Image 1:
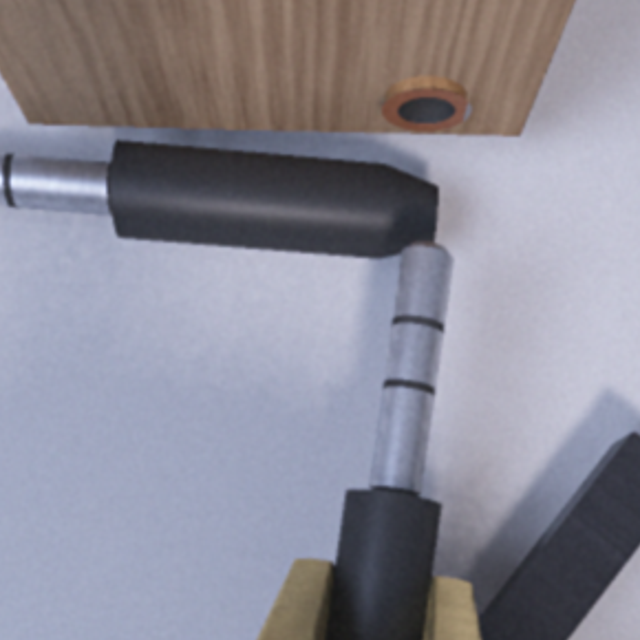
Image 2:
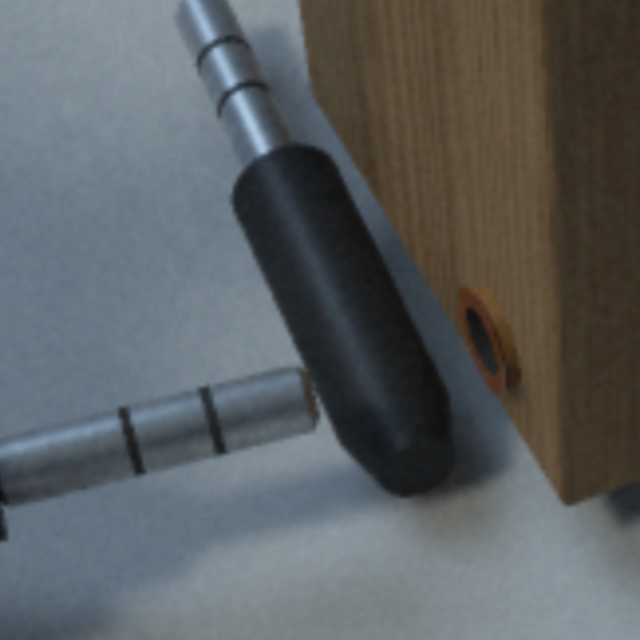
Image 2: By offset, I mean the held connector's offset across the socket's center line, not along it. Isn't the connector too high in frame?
Yes
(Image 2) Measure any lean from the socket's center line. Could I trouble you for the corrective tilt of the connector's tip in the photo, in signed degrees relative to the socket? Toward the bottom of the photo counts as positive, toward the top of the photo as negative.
-6°
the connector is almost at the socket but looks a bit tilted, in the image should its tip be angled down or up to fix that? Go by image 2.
its tip should be angled up.
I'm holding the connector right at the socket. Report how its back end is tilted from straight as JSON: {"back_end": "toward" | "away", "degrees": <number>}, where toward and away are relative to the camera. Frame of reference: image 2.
{"back_end": "away", "degrees": 7}
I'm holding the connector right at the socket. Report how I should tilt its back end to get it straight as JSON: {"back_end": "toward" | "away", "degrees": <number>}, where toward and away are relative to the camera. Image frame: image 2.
{"back_end": "toward", "degrees": 7}
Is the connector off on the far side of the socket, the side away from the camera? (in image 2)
No
